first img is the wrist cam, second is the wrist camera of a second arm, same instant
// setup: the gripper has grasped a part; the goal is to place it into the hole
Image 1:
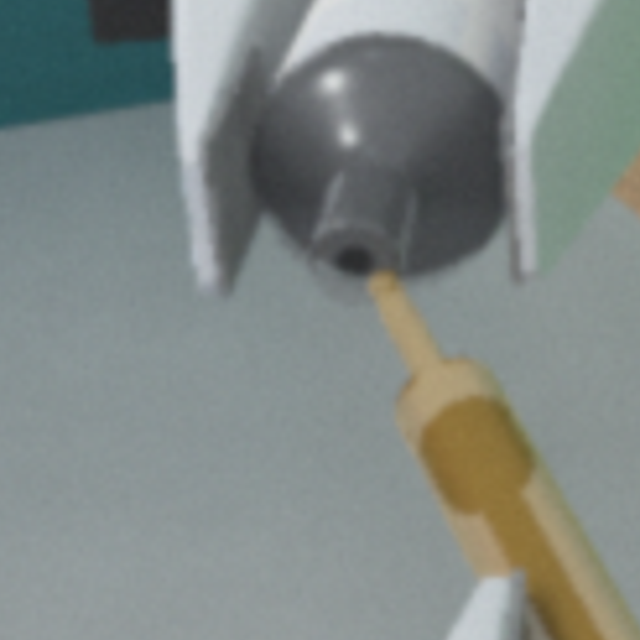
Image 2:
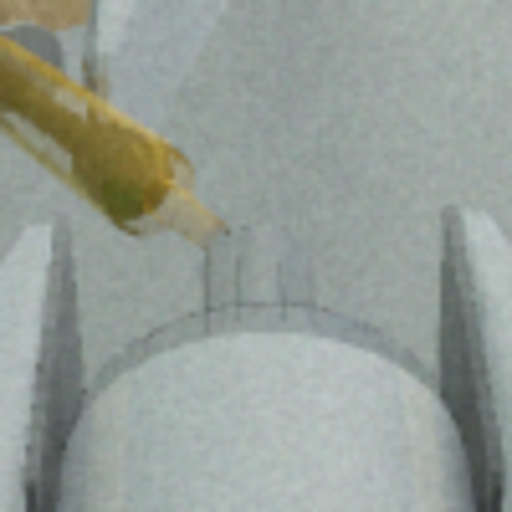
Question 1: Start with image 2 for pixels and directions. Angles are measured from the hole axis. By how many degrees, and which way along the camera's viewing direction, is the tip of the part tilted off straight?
17° toward the camera
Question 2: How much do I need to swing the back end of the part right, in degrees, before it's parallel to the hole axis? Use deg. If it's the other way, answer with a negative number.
23
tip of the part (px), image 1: (383, 283)
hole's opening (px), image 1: (354, 264)
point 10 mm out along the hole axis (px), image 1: (341, 309)
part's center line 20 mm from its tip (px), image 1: (454, 415)
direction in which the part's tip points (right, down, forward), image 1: [-0.43, -0.65, 0.63]
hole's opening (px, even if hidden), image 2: (258, 266)
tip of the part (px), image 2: (218, 239)
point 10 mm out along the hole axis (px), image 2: (256, 201)
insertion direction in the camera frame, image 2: [0.01, 0.45, -0.89]
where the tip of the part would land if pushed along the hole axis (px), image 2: (218, 268)
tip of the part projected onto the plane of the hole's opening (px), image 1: (388, 264)
